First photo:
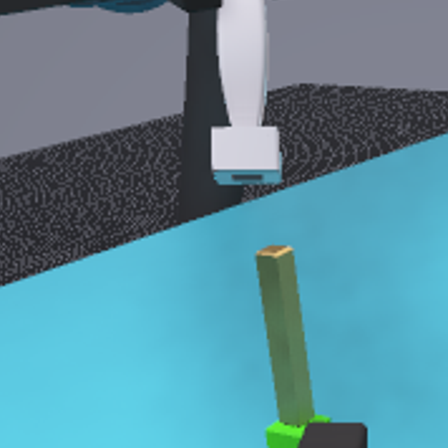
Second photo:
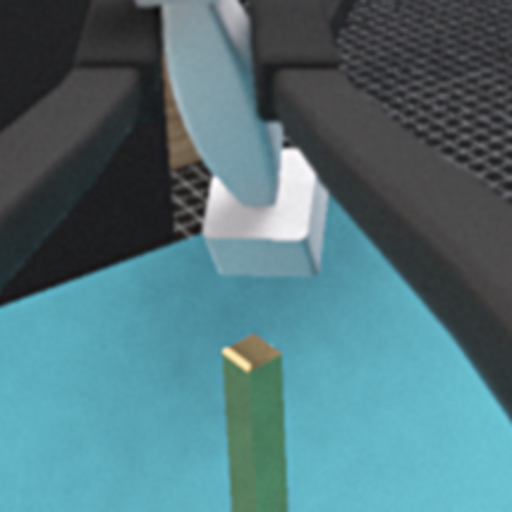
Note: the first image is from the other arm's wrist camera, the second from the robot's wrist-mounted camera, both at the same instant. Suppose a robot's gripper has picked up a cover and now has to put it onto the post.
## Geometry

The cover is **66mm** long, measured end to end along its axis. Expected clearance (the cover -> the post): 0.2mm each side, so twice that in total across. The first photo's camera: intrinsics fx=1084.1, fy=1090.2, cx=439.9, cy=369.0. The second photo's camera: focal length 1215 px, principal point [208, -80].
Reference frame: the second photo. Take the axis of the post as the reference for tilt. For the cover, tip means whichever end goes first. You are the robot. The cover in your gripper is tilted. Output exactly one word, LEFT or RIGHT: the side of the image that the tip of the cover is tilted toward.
RIGHT
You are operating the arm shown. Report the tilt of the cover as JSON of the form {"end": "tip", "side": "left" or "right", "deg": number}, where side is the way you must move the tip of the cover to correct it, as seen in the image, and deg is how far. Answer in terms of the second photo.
{"end": "tip", "side": "left", "deg": 10.3}
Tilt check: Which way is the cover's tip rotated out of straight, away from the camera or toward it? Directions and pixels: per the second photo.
The tip is rotated 23.2° away from the camera.
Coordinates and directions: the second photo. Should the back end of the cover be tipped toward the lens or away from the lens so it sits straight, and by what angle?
Away from the lens, 23.2°
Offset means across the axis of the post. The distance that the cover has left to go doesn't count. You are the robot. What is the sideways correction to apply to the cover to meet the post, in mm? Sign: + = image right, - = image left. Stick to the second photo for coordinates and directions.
-3.8 mm
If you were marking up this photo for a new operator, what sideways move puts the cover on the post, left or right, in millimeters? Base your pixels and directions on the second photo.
Left, 3.8 mm
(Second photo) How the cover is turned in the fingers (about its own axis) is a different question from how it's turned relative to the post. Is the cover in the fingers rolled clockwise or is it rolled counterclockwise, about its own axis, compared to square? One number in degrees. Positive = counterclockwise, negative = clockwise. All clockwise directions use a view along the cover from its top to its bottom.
-10.0
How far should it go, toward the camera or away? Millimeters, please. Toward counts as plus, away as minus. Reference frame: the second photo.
+2.0 mm
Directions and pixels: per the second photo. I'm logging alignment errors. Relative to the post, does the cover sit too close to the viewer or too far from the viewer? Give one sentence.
It sits too far from the viewer.
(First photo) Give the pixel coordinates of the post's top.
[273, 248]
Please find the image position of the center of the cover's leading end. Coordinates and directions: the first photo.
[247, 177]
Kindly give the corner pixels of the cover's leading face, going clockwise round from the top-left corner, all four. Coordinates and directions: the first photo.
[211, 171], [279, 170], [281, 183], [217, 184]
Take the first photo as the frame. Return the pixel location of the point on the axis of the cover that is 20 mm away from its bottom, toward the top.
[244, 82]
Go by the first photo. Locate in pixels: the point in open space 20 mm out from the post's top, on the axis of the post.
[261, 157]
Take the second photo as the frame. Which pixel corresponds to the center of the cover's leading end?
[274, 232]
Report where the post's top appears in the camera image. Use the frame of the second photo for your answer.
[251, 348]
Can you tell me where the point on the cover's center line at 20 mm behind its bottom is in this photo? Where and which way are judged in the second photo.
[242, 139]
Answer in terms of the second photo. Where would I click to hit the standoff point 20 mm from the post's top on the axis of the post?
[245, 220]
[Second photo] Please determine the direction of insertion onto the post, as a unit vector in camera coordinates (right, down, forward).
[0.05, 0.95, 0.30]
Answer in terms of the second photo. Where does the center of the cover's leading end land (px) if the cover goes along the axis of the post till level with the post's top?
[278, 338]
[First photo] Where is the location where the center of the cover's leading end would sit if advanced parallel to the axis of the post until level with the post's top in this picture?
[258, 254]
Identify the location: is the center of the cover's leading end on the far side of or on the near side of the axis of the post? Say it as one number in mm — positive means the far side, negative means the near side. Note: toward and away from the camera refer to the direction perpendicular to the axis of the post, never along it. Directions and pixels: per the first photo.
-2.7
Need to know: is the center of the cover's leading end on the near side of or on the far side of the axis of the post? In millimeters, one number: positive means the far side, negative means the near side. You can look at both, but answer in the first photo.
-2.7
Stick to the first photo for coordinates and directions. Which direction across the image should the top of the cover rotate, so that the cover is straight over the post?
Left
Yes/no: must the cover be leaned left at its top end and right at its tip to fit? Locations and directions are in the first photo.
yes
